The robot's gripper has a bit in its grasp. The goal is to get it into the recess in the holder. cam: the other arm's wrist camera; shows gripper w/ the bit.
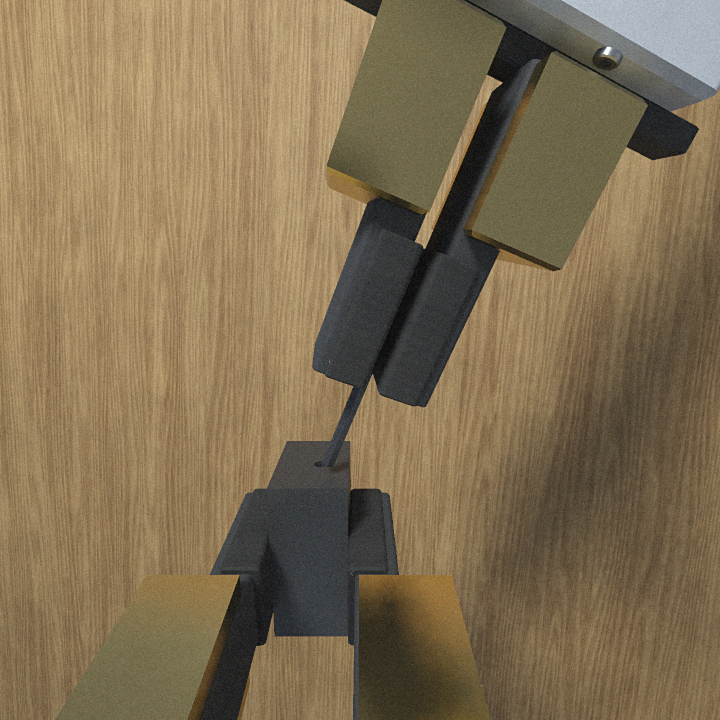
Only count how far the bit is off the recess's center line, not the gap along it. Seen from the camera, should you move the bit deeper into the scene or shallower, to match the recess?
Deeper

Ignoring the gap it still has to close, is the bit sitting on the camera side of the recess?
Yes

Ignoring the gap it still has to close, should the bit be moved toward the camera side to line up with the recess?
No

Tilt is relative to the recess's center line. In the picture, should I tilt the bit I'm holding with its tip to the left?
No

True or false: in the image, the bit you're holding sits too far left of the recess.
False

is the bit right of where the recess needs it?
yes

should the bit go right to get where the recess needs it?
no

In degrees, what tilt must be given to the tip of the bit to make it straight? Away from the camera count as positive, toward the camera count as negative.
-6°
